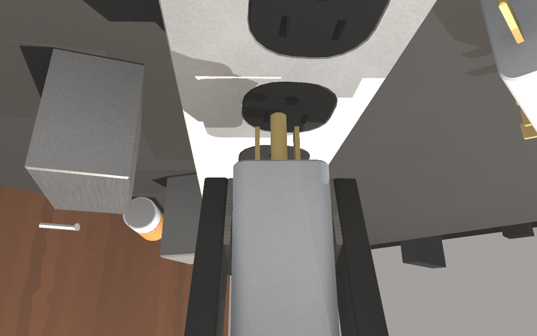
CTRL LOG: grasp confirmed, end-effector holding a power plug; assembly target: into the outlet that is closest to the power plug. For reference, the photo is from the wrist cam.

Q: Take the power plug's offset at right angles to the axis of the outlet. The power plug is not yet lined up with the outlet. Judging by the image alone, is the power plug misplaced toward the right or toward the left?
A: Toward the left

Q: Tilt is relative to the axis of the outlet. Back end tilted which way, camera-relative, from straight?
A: Away from the camera.

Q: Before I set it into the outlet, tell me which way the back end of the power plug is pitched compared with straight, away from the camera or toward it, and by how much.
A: Away from the camera by 3°

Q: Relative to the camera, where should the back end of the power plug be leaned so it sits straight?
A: Toward the camera

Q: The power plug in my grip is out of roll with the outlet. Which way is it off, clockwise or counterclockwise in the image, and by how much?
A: Counterclockwise, by 4°.
